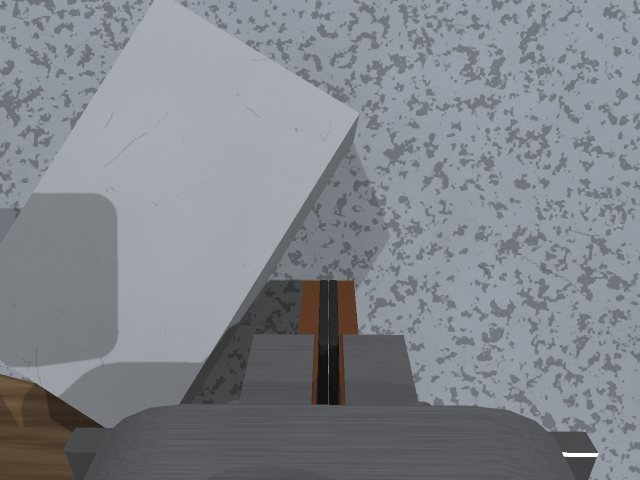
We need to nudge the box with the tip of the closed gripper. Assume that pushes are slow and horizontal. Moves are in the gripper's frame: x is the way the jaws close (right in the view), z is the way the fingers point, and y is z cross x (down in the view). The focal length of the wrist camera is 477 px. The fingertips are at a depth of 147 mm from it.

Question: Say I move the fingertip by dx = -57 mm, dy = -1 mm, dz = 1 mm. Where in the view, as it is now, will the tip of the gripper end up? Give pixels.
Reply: [144, 306]

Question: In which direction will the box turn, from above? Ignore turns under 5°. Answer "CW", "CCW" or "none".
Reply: CW
